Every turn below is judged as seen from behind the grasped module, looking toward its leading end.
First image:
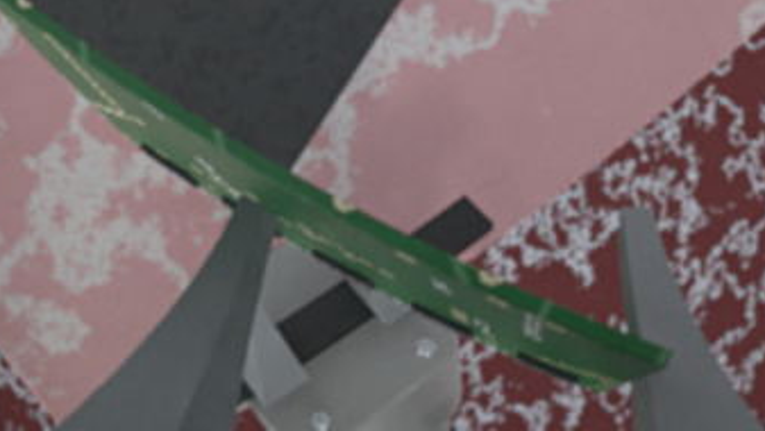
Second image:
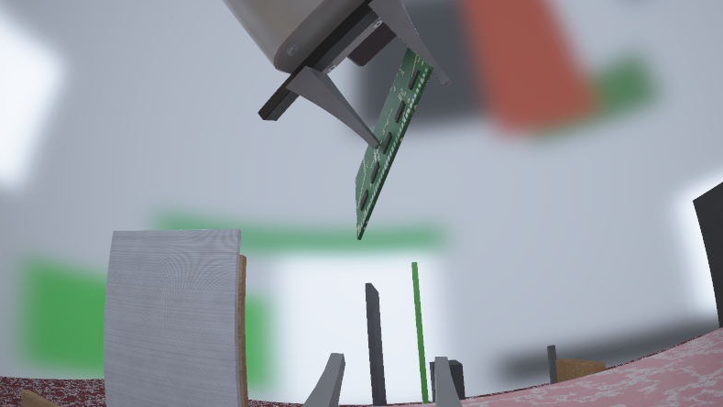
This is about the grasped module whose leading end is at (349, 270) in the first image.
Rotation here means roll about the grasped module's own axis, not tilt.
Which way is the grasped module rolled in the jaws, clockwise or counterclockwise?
clockwise
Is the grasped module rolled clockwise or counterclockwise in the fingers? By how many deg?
25 degrees clockwise
